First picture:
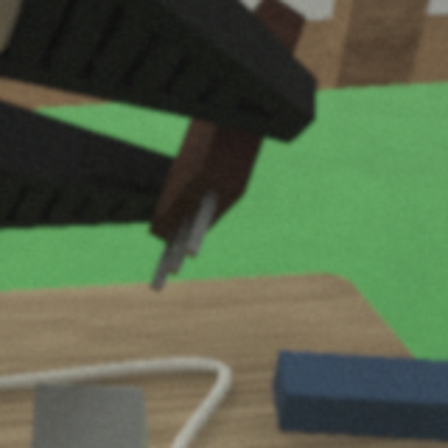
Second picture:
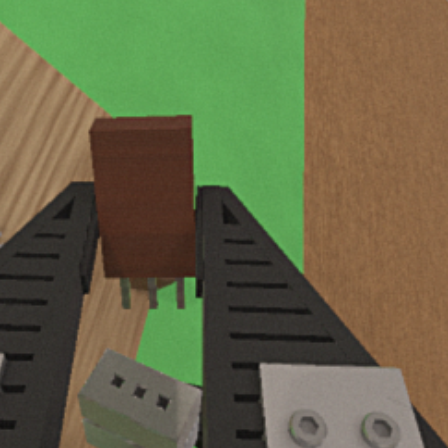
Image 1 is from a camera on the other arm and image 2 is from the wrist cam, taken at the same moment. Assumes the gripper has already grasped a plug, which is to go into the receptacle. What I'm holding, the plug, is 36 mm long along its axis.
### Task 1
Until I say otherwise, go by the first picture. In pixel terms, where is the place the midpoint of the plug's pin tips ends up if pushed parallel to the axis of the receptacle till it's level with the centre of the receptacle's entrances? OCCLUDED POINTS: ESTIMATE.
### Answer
[163, 413]

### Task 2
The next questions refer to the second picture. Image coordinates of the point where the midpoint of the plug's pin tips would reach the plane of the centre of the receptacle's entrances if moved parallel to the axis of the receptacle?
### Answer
[154, 357]

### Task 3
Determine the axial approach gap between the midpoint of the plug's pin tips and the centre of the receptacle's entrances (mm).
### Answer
17.8

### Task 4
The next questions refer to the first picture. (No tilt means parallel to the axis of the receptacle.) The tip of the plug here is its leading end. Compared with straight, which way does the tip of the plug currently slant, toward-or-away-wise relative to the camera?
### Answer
Toward the camera

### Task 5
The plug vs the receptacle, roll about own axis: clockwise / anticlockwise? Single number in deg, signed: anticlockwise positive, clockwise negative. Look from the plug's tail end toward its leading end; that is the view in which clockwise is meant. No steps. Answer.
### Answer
24

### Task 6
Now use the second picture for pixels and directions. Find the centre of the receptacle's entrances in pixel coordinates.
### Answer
[139, 391]

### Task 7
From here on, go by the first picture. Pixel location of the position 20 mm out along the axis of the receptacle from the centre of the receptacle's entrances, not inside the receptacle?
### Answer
[108, 249]

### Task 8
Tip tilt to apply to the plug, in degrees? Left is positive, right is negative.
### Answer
-15°

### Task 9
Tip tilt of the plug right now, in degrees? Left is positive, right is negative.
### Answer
+15°

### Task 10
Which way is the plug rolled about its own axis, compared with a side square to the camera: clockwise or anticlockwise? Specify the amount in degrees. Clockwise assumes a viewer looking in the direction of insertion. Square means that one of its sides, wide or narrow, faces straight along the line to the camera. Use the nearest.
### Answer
14° anticlockwise

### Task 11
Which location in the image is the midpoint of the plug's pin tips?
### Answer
[172, 271]

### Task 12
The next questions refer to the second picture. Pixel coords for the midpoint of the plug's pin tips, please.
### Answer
[153, 306]

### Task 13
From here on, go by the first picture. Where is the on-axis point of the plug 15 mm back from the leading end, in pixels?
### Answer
[208, 172]

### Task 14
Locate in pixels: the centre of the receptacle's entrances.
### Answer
[98, 408]

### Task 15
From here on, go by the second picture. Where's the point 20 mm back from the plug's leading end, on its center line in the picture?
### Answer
[147, 211]

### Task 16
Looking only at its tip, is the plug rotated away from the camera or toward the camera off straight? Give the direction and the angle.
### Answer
Toward the camera, 18°

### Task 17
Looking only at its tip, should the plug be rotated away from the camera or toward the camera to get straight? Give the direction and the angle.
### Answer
Away from the camera, 18°
